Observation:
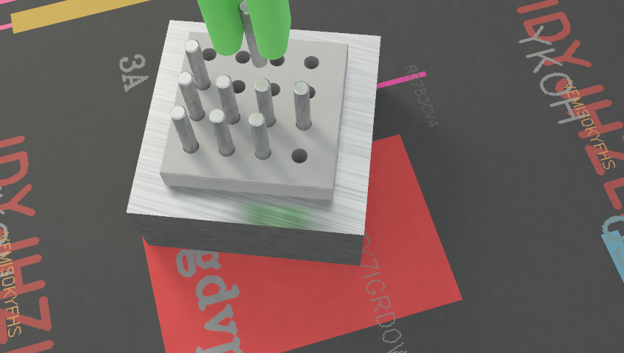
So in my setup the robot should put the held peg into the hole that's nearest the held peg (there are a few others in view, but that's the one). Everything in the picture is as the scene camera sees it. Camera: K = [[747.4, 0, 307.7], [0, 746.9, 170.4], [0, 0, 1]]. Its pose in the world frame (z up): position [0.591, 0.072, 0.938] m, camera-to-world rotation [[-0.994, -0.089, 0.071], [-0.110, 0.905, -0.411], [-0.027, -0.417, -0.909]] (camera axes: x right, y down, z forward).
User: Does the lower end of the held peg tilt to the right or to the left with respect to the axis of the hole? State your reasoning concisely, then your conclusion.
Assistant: Lower end at [260, 61]
30 mm back along its center line: [249, 19]
If it were straight, that would be at [252, 14]
The difference has a component of 3.4 px to the left
At about 2.89 px/mm, that's 3.4 / 2.89 = 1.2 mm
Its top leans asin(1.2 / 30) = 2° that way, so its lower end points to the right
Final answer: right
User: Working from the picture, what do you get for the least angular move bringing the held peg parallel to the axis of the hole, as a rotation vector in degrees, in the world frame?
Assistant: [4, -1, 0]
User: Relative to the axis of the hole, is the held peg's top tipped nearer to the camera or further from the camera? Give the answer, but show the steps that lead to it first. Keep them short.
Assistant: Lower end at [260, 61]
30 mm back along its center line: [249, 19]
If it were straight, that would be at [252, 14]
The difference has a component of 4.8 px nearer to the camera
At about 2.36 px/mm, that's 4.8 / 2.36 = 2.0 mm
Its top leans asin(2.0 / 30) = 4° that way, so its lower end points further from the camera
Final answer: nearer
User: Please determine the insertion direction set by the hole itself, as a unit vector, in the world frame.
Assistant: [0.00, 0.00, -1.00]
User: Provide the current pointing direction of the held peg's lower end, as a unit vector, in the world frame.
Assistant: [-0.02, -0.08, -1.00]
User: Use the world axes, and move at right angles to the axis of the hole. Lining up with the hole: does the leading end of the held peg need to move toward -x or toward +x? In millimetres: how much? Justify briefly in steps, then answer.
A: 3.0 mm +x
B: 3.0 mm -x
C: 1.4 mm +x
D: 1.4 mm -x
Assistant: Move to the right ≈ 3.3 mm, along [-0.97, -0.25, 0.00]
Move further from the camera ≈ 0.9 mm, along [0.25, -0.97, 0.00]
x: 3.3 × -0.97 + 0.9 × 0.25 = -3.0 mm
Final answer: B
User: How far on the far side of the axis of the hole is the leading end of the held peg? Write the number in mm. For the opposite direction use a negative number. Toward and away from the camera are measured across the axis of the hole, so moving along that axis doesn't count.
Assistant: -0.9
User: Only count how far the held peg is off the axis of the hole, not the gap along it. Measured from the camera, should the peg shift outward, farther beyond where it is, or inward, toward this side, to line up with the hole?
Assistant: Outward
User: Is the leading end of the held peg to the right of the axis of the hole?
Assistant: no
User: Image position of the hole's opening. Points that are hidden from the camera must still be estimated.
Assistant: [272, 89]
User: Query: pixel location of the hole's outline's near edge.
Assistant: [273, 96]
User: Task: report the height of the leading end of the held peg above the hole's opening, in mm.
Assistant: 23.1
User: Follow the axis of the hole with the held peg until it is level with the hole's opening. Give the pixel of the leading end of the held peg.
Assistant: [264, 92]
